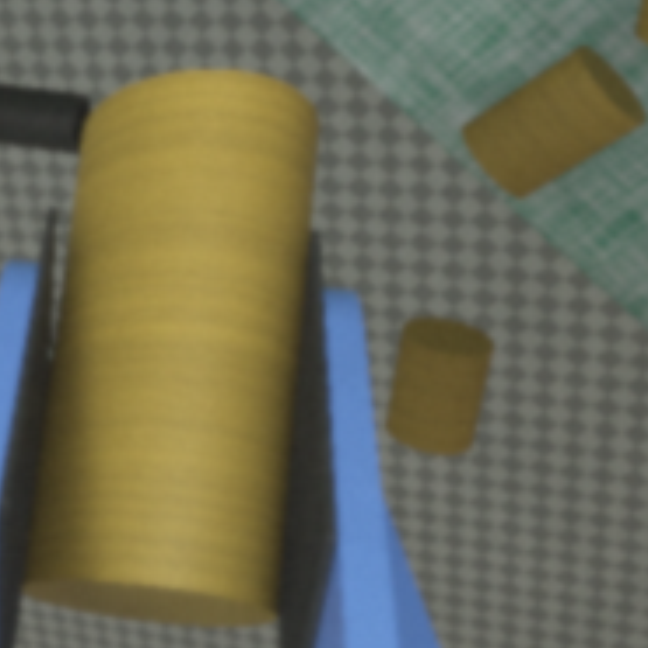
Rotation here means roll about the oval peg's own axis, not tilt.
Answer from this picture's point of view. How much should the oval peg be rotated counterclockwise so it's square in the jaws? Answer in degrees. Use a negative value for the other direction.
17
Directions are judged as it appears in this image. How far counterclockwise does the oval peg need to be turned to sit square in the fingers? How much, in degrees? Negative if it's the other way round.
17
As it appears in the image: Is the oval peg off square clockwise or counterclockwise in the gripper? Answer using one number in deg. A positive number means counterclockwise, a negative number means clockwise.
-17
